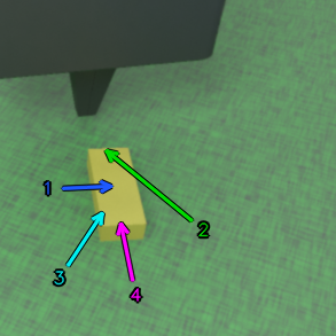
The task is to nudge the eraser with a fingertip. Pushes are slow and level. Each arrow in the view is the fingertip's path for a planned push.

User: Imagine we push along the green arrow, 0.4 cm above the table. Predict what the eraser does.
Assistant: It slides, and turns counterclockwise by about 20° (seen from above).

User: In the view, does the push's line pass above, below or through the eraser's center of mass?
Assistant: Above it

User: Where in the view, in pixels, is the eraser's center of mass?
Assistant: (114, 192)

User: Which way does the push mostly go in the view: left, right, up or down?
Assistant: left

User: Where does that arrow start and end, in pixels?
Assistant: From (191, 220) to (107, 151)
